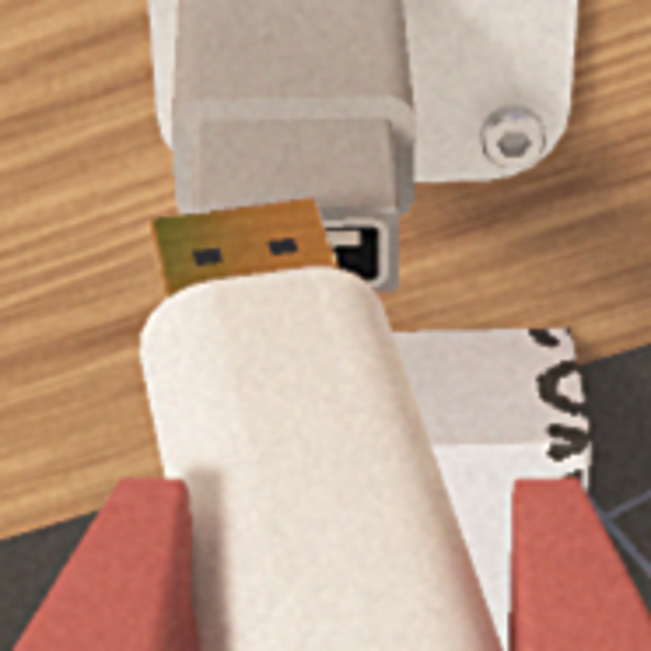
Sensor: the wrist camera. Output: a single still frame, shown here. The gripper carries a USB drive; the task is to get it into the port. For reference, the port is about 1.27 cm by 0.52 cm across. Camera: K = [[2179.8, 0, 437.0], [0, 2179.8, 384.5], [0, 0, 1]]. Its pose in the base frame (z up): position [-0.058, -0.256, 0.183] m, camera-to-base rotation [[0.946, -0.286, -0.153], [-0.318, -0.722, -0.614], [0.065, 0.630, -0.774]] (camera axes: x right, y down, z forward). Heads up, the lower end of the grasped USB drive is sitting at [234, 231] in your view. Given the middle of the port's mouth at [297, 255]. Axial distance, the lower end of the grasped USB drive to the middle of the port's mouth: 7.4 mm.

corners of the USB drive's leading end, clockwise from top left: [148, 216], [315, 195], [317, 245], [153, 267]
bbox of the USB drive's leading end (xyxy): [148, 195, 317, 267]
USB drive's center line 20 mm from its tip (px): [282, 405]
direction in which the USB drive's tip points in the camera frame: [-0.23, -0.62, 0.75]
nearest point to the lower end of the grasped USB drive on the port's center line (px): [298, 313]
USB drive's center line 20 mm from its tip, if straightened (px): [232, 408]
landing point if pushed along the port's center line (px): [235, 174]
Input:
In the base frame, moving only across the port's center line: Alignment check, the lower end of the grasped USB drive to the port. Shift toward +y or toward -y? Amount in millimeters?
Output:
9 mm -y
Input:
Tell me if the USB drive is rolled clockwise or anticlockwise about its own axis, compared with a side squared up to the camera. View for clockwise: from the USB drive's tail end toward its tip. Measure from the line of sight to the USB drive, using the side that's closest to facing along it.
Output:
clockwise
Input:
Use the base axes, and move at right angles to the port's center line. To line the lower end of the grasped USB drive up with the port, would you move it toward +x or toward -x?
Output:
+x
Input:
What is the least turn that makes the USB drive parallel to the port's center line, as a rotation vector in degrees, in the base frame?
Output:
[-3, -9, 0]
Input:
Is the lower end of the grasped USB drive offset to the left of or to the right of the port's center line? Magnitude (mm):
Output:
5 mm left
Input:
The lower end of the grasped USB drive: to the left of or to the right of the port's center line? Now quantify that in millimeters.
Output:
5 mm left
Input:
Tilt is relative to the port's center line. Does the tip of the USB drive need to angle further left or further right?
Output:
Further right
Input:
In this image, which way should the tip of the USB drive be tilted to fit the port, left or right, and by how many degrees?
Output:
Right, 9.5 degrees
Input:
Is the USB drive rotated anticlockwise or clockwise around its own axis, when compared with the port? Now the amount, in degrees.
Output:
1.1 degrees anticlockwise
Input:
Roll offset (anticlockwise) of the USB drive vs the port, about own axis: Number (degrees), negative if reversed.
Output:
+1.1
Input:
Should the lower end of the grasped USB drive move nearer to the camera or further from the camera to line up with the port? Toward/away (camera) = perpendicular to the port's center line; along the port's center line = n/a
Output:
further
